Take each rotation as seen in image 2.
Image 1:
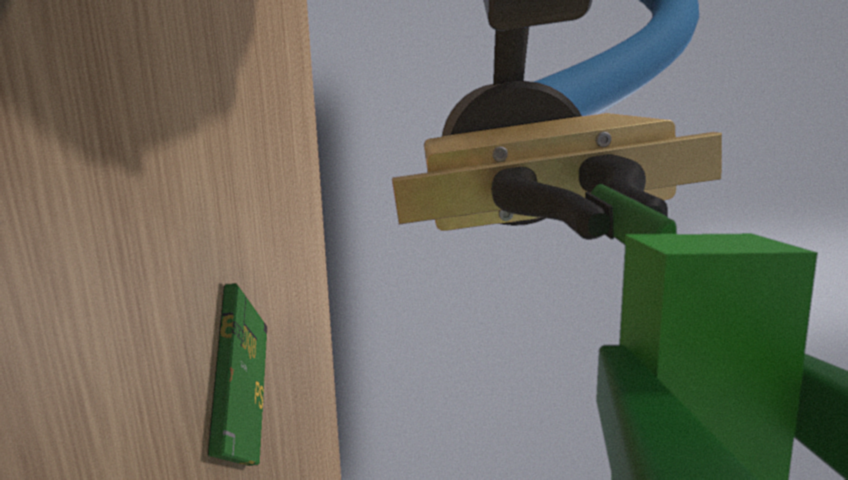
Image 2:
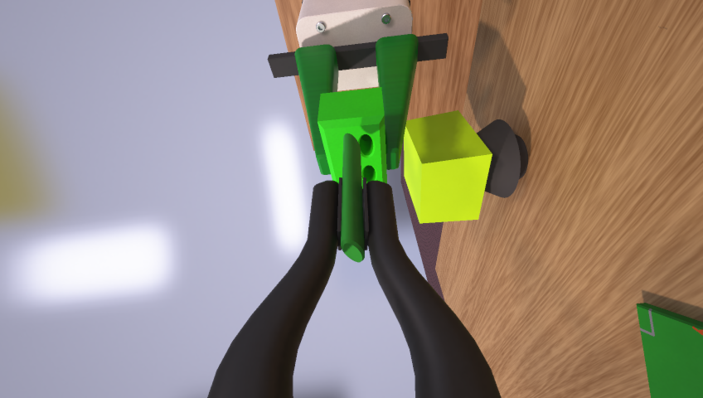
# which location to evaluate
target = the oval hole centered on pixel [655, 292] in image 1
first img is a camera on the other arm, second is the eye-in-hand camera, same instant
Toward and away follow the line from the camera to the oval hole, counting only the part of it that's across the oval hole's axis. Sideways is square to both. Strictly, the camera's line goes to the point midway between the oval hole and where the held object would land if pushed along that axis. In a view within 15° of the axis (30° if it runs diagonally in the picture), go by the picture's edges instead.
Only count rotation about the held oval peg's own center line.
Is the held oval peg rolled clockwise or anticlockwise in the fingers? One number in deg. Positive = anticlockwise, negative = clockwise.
22.0
